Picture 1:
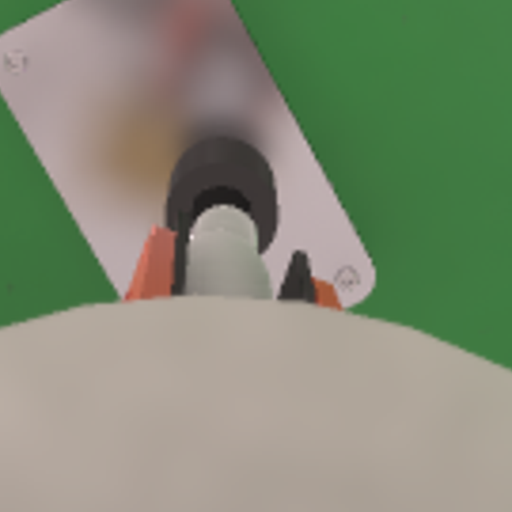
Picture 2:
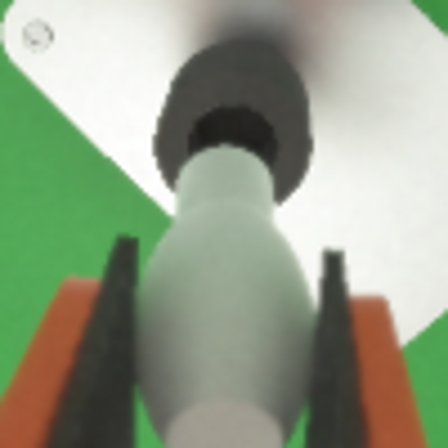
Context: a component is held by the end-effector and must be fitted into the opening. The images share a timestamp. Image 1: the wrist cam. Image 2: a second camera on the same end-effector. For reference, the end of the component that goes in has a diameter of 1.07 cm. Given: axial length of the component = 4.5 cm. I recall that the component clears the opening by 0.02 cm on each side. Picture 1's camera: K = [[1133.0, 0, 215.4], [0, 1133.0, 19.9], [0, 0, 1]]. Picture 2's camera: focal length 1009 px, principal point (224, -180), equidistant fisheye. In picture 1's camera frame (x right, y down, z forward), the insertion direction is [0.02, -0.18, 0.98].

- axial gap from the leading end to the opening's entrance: 11.0 mm
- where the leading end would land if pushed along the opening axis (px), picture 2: (229, 154)
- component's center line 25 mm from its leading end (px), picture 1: (216, 291)
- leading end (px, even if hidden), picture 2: (224, 187)
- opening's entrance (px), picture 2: (232, 147)
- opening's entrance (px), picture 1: (221, 217)
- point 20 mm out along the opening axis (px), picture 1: (219, 262)
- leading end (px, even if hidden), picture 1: (224, 236)
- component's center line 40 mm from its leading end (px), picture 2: (224, 402)
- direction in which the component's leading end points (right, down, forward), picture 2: [0.00, -0.08, 1.00]

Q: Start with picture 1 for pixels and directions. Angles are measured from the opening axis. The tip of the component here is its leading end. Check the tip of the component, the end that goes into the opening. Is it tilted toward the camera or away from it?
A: Away from it

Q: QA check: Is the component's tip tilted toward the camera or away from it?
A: The tip is tilted 4° away from the camera.
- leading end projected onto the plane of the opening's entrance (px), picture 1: (224, 213)
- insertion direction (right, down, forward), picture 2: [0.05, -0.03, 1.00]
